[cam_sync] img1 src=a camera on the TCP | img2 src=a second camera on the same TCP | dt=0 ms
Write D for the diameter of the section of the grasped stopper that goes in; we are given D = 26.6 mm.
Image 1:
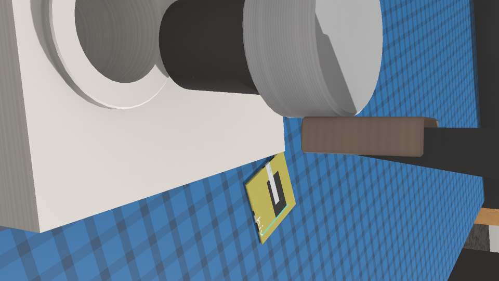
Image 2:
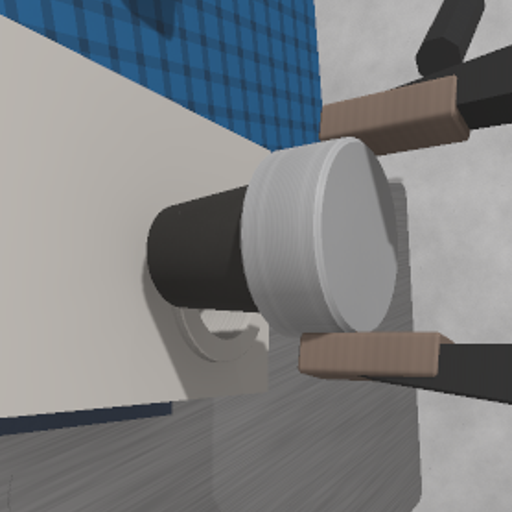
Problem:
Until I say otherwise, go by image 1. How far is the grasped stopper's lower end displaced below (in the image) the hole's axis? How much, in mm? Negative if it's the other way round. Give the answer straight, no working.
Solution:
+6.6

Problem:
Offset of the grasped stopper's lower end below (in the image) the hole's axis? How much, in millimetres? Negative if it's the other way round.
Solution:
+6.6

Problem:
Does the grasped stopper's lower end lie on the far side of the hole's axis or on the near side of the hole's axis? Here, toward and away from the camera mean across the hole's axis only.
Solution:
Far side

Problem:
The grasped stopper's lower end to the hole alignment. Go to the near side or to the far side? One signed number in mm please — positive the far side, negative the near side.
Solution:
-20.3

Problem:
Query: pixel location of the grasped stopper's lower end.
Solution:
x=189, y=44

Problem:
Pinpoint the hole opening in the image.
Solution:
x=122, y=23

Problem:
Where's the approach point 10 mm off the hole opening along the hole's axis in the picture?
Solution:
x=155, y=19

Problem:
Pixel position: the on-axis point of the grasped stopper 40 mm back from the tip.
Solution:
x=331, y=31

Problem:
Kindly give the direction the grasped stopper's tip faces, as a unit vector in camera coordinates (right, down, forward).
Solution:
[-0.83, -0.03, 0.56]

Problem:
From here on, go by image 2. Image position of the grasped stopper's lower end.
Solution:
x=181, y=257

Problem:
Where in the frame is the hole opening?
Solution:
x=226, y=287

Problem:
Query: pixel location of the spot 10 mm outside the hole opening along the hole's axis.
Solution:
x=259, y=285

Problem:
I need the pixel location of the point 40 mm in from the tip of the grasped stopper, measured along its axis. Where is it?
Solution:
x=340, y=241

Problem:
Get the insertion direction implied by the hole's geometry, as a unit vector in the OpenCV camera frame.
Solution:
[-0.83, -0.02, 0.56]

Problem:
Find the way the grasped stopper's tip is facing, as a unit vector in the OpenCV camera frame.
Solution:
[-0.83, -0.02, 0.56]

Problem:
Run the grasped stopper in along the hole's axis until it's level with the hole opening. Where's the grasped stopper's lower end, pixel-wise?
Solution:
x=174, y=257

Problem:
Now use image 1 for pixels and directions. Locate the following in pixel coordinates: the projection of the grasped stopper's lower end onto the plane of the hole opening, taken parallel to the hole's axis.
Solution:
x=183, y=45

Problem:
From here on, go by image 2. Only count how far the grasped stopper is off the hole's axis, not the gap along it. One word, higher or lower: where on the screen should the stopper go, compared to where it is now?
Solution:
lower
